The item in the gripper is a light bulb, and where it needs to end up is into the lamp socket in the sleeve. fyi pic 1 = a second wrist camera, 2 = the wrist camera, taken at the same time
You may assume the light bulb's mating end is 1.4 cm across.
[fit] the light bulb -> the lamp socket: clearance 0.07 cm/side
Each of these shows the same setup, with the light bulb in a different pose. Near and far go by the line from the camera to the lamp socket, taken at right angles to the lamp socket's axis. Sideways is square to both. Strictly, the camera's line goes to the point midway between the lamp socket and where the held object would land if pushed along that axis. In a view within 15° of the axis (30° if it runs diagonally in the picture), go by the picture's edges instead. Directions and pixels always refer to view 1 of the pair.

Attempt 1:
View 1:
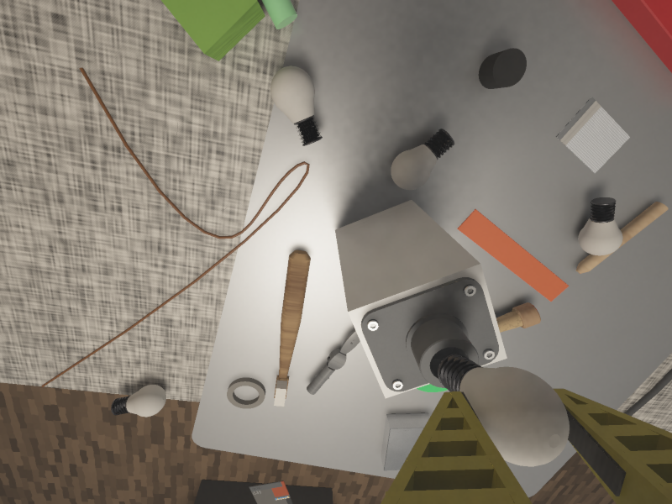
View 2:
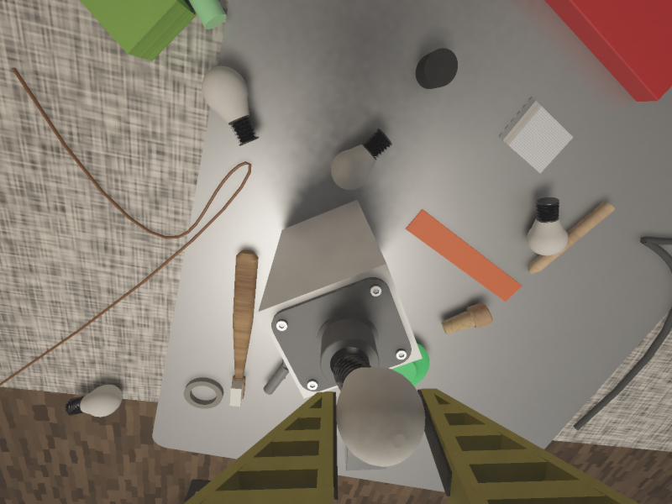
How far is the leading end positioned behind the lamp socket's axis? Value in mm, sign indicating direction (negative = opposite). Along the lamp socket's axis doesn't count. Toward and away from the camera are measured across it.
0.2
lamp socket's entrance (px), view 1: (449, 364)
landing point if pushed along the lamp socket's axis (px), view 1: (449, 364)

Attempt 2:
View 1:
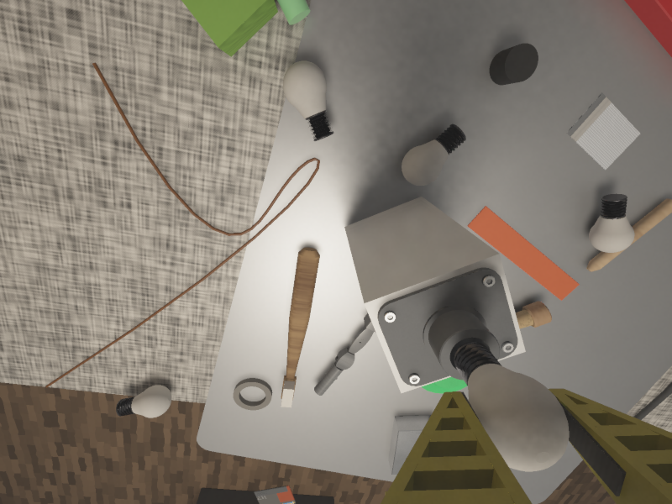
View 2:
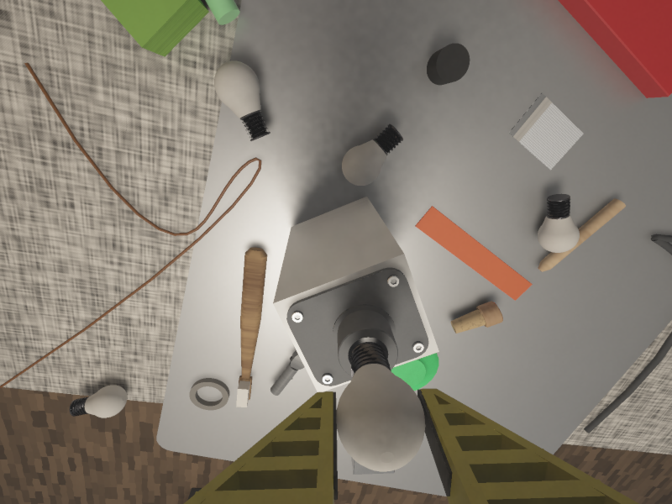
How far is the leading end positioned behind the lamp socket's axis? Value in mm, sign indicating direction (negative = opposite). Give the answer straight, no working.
0.0
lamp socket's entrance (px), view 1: (470, 355)
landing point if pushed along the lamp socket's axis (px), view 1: (469, 355)
